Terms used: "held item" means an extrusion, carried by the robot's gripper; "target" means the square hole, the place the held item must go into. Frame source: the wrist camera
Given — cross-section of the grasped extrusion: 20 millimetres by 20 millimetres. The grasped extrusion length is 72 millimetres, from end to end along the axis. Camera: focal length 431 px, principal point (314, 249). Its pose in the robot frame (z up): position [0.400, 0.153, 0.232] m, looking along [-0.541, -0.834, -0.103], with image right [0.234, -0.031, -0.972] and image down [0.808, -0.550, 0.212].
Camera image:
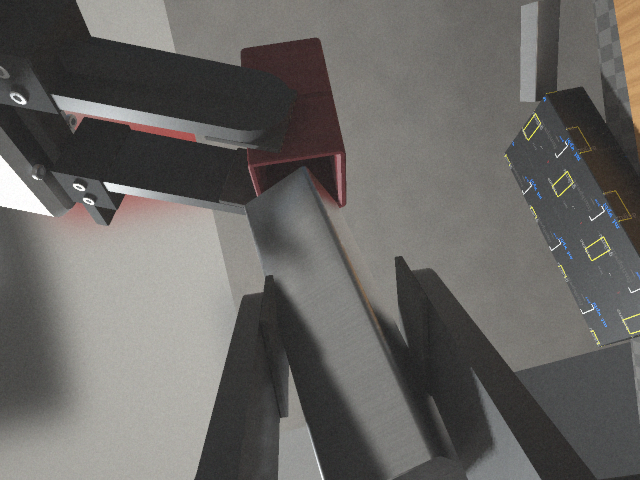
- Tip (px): (292, 206)
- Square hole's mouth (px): (301, 187)
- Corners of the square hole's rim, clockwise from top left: (257, 168), (337, 156), (339, 204), (270, 214)
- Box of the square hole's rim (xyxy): [257, 156, 339, 214]
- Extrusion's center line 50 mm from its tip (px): (357, 370)
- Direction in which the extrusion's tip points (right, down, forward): [-0.29, -0.73, 0.62]
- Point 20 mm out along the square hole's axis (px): (310, 248)
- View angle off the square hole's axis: 52°
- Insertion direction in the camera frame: [-0.13, -0.85, 0.50]
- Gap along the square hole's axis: 6.3 mm
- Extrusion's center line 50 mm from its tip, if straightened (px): (316, 392)
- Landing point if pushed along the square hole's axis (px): (290, 188)
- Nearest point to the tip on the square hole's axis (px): (304, 205)
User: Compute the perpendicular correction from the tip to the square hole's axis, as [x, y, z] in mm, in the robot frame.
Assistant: [0.3, -0.3, -3.1]
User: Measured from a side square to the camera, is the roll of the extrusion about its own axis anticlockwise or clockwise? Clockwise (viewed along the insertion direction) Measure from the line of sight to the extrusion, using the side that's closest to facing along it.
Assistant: Anticlockwise
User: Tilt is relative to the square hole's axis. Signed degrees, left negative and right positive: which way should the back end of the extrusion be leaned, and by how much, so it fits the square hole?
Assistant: -10°
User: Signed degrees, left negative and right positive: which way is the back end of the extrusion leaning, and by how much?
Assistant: +10°
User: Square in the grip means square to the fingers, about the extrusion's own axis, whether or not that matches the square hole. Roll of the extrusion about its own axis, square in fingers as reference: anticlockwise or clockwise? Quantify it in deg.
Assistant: Anticlockwise, 24°
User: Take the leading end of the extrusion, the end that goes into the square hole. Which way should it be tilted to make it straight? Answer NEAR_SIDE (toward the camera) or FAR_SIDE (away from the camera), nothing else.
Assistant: NEAR_SIDE
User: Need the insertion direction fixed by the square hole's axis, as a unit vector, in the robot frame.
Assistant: [-0.99, 0.05, -0.11]
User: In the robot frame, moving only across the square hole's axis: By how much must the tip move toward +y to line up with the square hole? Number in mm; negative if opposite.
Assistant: -0.3
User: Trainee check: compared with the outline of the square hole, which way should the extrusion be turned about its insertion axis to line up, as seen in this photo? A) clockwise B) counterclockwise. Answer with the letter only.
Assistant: A
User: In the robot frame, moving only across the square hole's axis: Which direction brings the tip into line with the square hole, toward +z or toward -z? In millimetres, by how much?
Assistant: -z, 3.1 mm
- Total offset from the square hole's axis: 3.1 mm
